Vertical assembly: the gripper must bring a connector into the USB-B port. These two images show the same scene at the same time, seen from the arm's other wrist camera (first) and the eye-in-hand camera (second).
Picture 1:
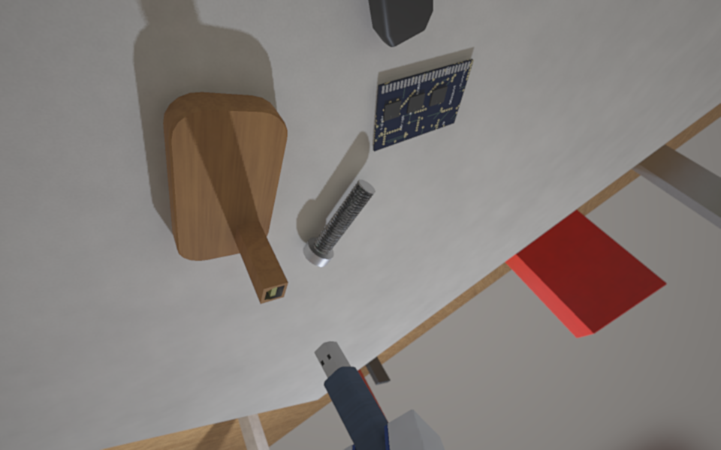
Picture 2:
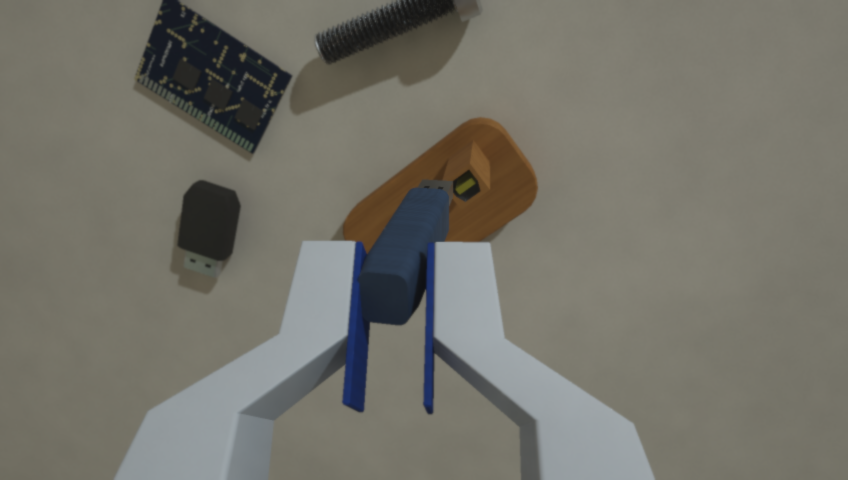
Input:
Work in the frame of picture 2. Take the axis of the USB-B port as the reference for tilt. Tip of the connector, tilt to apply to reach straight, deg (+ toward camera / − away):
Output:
-5°

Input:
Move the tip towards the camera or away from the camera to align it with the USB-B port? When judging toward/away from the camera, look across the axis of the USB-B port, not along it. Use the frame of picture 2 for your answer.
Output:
away

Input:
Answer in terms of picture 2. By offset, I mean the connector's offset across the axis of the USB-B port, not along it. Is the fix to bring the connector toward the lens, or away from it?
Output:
Away from the lens, 5.6 mm.

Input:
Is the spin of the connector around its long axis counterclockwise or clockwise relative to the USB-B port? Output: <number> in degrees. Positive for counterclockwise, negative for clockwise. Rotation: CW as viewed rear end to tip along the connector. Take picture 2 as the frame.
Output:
-38

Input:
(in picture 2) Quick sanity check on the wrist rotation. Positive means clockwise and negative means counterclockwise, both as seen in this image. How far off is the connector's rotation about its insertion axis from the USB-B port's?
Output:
38°
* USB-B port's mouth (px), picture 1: (274, 293)
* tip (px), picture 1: (324, 347)
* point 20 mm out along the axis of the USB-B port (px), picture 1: (292, 335)
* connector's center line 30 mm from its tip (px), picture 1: (365, 422)
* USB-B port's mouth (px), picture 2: (465, 187)
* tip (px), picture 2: (437, 193)
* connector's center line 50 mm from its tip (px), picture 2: (385, 296)
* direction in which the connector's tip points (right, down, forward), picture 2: [0.21, -0.44, 0.87]
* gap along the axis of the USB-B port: 0.0295 m
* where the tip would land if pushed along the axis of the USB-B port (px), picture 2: (446, 165)
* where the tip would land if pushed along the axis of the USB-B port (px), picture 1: (294, 286)
